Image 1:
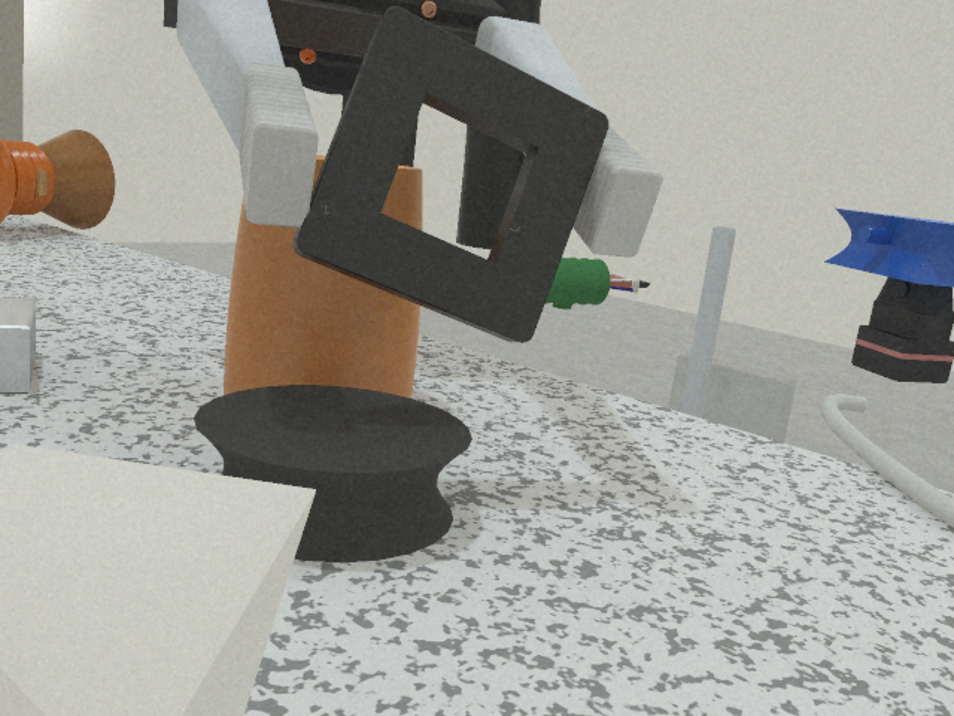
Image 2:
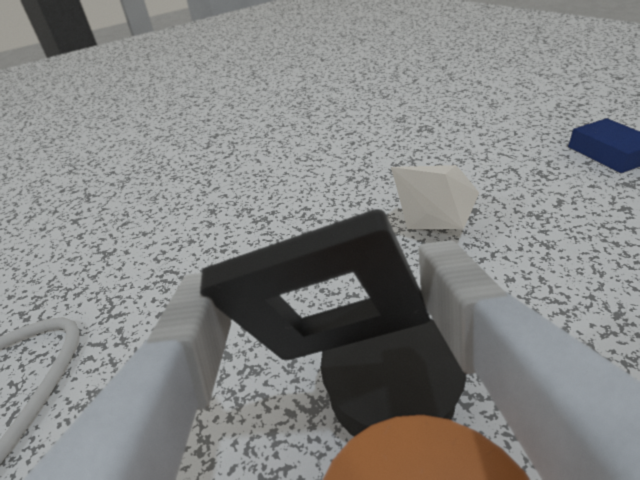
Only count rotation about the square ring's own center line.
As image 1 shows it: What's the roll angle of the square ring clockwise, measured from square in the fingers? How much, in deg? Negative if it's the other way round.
18
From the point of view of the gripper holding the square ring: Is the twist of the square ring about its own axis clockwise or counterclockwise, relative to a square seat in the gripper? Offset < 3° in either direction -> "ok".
Counterclockwise
